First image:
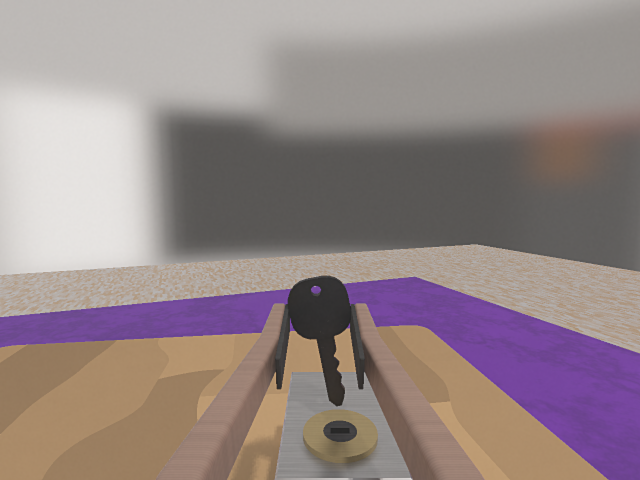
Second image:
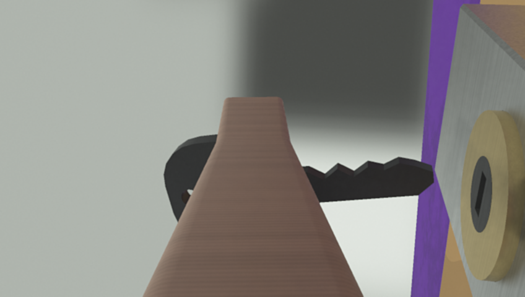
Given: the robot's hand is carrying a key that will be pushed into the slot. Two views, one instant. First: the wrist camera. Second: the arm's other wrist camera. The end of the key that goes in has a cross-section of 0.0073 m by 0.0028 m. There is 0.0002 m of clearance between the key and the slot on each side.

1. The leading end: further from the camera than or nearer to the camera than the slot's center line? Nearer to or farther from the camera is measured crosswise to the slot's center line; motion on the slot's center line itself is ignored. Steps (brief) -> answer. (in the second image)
The second image: leading end at (432, 173), slot at (480, 194)
The first image: leading end at (339, 404), slot at (340, 430)
Let g be the gap along the axis, d the offset away from the second image's camera, and s the offset downward in the second image
s ≈ -3.0 mm
In the second image it looks 8.4 mm out along the axis: 0.97 g + 0.25 d = 8.4
In the first image it looks -0.5 mm across the axis (right is positive): -0.52 d - 0.86 s = -0.5
Solving: g = 7.1 mm, d = 5.9 mm
=> further
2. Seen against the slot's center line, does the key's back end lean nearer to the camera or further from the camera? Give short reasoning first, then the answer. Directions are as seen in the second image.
If it were straight, the key would be seen about 80° from end-on
It's seen about 87° from end-on
Its back end leans 87 - 80 = 7° further from the camera, so its leading end points nearer to the camera
=> further
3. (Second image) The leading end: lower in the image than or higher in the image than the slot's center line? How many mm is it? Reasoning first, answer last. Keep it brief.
Leading end at (432, 173), slot at (480, 194)
Gap along the axis ≈ 7.1 mm
Pushed straight in, it lands at (472, 176)
Its miss has a component of 16.9 px toward the top of the picture
Scale that way ≈ 5.6 px/mm
Offset = 16.9 / 5.6 = 3.0 mm
=> higher, 3.0 mm
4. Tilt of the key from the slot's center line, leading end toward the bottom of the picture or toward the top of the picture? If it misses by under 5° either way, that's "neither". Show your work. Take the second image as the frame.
Leading end at (432, 173)
50 mm back along its center line: (185, 194)
If it were straight, that would be at (175, 155)
The difference has a component of 38.4 px toward the bottom of the picture
At about 4.86 px/mm, that's 38.4 / 4.86 = 7.9 mm
Its back end leans asin(7.9 / 50) = 9° that way, so its leading end points toward the top of the picture
=> up
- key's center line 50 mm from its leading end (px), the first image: (315, 285)
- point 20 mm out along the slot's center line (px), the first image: (340, 382)
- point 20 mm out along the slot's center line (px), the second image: (363, 185)
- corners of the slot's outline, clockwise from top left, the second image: (482, 170), (486, 178), (478, 217), (475, 208)
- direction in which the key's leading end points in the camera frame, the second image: [0.96, -0.10, -0.25]
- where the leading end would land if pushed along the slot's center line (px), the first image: (338, 420)
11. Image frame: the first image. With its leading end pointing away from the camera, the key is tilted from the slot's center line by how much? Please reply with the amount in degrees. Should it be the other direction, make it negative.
-1
